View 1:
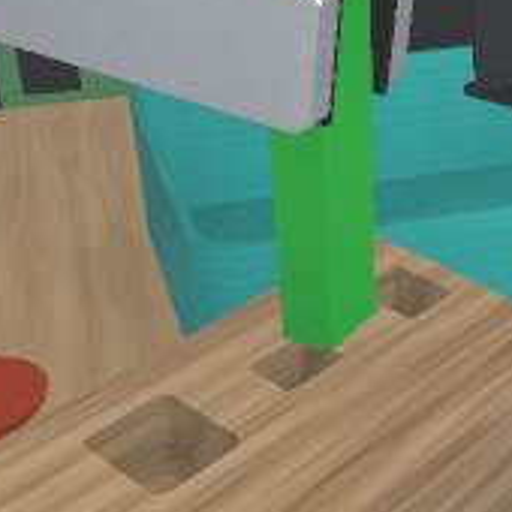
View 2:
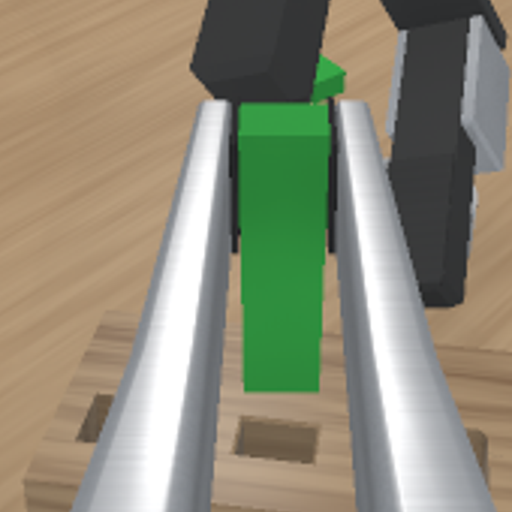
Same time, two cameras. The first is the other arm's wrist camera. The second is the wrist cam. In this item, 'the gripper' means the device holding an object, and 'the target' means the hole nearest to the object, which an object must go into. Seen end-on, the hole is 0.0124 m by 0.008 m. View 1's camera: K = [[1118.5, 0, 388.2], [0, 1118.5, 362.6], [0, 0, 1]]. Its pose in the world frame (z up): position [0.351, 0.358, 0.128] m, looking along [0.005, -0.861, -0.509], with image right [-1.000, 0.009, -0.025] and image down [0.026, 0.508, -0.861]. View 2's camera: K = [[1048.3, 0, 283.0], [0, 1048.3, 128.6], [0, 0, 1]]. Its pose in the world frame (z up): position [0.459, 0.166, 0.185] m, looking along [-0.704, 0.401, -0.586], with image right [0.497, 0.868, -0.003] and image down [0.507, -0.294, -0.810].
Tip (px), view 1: (330, 324)
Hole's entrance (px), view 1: (296, 358)
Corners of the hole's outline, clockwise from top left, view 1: (246, 364), (303, 329), (345, 352), (288, 388)
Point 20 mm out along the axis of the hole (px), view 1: (304, 238)
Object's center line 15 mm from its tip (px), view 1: (326, 225)
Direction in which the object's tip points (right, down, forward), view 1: [0.01, 0.85, 0.53]
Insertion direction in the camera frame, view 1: [-0.10, 0.80, 0.59]
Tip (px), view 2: (281, 374)
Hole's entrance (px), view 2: (276, 439)
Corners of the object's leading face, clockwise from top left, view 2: (244, 356), (317, 357), (319, 393), (243, 393)
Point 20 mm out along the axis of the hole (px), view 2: (279, 338)
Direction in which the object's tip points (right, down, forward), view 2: [-0.01, 0.82, 0.57]
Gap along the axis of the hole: 8.5 mm
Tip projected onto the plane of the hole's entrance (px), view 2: (280, 415)
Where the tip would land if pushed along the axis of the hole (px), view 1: (326, 373)
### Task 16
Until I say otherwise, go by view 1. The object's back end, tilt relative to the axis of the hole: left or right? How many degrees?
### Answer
Left, 7 deg
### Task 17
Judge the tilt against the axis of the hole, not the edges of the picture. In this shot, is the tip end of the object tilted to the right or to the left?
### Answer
It's tilted to the right.
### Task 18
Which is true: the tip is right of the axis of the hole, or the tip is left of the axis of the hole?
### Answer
Right
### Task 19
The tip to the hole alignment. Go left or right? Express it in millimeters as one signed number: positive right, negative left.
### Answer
-4.4
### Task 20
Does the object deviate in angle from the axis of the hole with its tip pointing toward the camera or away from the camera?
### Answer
Toward
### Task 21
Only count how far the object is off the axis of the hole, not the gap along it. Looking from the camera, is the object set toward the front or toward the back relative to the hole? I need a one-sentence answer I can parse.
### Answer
It is set toward the front.
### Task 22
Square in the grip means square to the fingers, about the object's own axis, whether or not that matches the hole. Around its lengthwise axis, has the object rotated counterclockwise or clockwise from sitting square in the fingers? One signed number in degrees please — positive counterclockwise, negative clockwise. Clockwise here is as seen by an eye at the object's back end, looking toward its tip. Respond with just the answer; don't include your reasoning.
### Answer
0
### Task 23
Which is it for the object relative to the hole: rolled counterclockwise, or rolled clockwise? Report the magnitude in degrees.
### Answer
Counterclockwise, 8 deg
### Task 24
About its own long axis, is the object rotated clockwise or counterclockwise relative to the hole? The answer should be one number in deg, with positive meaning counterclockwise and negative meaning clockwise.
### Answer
8
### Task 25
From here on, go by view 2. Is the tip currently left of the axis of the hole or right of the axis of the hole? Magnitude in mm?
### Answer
Right, 0.5 mm
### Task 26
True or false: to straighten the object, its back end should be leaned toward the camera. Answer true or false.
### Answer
false
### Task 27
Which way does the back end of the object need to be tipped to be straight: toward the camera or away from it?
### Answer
The back end needs to be tipped away from the camera.
